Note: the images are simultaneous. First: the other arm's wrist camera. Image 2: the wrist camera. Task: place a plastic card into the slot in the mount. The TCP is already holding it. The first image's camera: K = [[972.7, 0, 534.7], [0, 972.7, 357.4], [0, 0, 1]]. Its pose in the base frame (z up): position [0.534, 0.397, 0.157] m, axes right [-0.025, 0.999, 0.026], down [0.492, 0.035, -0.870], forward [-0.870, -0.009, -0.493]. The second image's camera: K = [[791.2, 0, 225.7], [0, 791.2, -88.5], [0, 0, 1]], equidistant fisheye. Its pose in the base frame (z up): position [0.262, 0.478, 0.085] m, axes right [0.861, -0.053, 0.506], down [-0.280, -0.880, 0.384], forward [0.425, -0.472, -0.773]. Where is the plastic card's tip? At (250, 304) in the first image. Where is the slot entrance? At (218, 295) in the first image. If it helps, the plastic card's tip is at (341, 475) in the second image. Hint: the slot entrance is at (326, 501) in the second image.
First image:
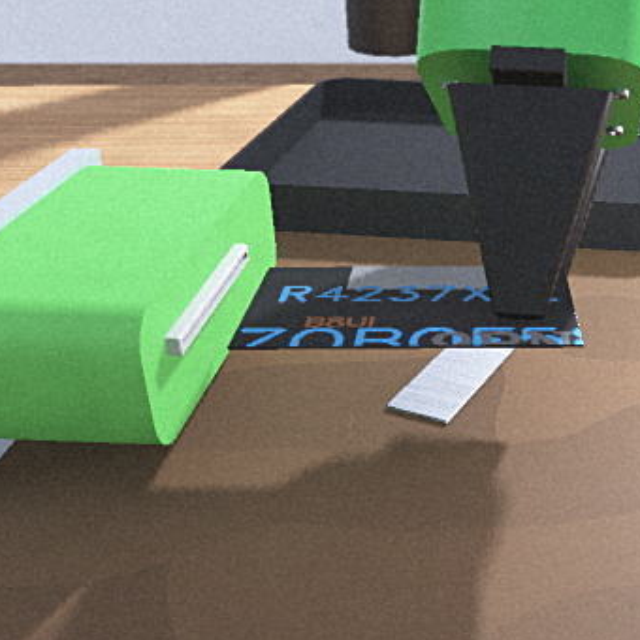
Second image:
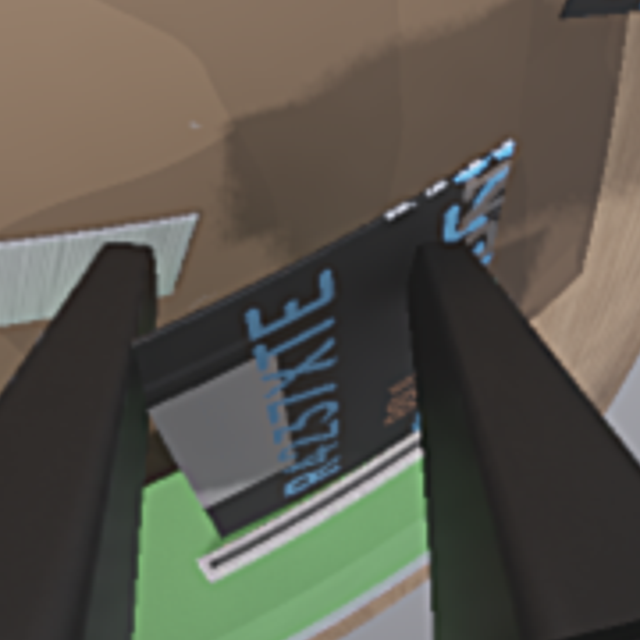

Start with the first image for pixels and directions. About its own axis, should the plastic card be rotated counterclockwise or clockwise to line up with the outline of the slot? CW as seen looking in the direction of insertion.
counterclockwise

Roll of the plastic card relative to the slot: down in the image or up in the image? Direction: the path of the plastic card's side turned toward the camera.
up

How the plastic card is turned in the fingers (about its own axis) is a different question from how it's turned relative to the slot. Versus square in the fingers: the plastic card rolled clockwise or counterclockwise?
counterclockwise

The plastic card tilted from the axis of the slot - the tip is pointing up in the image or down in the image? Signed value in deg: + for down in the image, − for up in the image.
2

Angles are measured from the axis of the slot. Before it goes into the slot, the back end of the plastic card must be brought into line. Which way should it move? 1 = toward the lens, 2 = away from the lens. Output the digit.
1

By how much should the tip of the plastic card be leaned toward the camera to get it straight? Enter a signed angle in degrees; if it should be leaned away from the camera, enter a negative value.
-4°

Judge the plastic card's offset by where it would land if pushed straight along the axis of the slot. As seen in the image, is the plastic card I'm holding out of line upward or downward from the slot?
downward

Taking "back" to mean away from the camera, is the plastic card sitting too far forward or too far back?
too far forward

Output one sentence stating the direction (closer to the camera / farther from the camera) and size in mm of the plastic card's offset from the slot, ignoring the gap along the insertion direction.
The plastic card is 3 mm closer to the camera.
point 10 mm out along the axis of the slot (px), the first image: (255, 296)
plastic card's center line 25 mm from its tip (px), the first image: (345, 304)
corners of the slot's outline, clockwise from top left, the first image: (246, 251), (247, 257), (184, 347), (182, 340)
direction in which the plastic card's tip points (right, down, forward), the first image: [-1.00, 0.01, -0.06]
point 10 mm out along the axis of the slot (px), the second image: (329, 485)
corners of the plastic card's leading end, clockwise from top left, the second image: (225, 533), (445, 409), (448, 412), (227, 536)
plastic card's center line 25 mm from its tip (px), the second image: (340, 433)
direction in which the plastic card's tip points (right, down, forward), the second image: [0.12, 0.85, 0.51]
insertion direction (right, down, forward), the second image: [0.05, 0.88, 0.47]
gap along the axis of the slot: 9 mm
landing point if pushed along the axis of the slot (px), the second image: (339, 490)
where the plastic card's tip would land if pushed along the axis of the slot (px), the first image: (214, 303)

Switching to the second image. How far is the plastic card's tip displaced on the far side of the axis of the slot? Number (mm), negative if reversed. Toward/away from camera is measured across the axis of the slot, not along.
3

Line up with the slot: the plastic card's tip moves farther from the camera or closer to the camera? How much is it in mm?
3 mm closer
